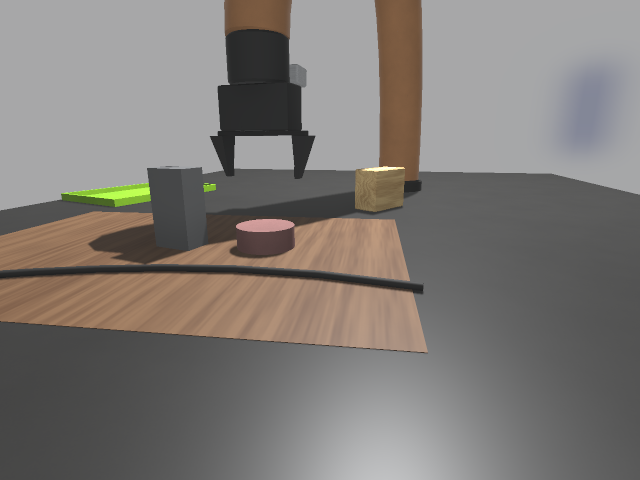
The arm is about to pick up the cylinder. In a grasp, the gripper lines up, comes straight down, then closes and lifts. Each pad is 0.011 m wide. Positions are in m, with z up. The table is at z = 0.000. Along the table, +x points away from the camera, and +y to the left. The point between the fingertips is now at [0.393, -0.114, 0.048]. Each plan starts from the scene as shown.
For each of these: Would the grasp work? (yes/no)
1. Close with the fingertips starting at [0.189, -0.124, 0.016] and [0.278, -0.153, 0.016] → yes
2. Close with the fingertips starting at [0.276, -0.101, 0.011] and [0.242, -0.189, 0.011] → no
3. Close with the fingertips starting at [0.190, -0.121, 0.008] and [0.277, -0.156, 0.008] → yes
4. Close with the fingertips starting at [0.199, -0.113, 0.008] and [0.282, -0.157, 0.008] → yes
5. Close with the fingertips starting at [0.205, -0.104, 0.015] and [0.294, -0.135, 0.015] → no
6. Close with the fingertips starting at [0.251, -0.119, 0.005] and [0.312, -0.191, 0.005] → no
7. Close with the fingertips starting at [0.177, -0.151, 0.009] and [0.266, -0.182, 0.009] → no
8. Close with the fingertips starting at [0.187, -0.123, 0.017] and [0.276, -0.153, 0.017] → yes
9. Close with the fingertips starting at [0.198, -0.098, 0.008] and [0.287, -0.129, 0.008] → no
